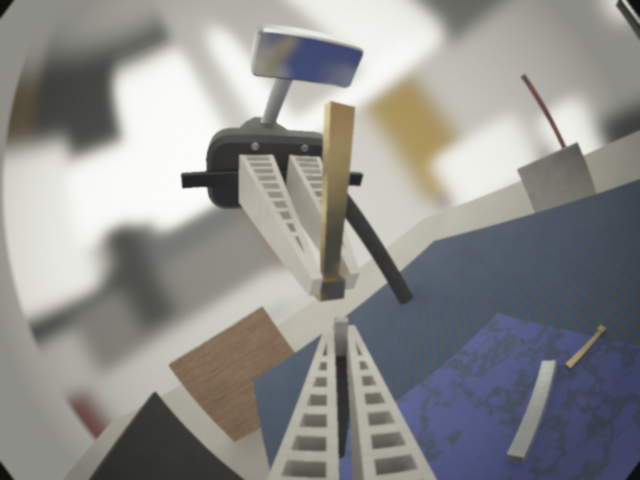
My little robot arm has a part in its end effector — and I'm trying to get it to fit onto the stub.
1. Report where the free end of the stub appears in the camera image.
(341,317)

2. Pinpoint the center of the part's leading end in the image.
(327,296)

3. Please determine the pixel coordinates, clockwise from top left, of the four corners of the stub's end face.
(335,316), (347,316), (347,319), (335,319)

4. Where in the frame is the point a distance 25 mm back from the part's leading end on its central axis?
(332,234)

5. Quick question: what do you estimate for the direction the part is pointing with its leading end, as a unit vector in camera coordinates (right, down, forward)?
[-0.06, 0.98, 0.17]

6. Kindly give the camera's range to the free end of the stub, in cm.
10.3 cm

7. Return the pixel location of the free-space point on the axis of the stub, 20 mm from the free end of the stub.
(342,272)

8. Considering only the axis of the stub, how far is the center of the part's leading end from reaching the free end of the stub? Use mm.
10 mm

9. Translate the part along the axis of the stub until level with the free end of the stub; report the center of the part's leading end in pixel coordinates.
(327,319)

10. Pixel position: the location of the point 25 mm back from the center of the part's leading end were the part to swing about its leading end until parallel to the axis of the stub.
(327,233)

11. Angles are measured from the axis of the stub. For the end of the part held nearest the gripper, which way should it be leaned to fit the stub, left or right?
left

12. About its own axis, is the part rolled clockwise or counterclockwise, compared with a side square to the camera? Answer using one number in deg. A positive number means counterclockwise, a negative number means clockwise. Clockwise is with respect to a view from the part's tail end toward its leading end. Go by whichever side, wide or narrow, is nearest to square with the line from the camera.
26

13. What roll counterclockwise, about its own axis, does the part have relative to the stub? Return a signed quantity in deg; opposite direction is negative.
24

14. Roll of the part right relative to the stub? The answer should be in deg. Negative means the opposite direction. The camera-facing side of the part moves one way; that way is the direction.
24

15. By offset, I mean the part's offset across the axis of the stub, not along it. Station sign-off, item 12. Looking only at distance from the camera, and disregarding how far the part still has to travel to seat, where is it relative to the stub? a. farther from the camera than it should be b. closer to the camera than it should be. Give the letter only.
b

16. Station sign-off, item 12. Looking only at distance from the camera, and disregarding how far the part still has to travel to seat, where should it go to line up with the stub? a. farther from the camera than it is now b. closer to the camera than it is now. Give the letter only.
a

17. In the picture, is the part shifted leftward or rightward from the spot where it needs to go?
It's shifted leftward.

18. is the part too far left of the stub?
yes
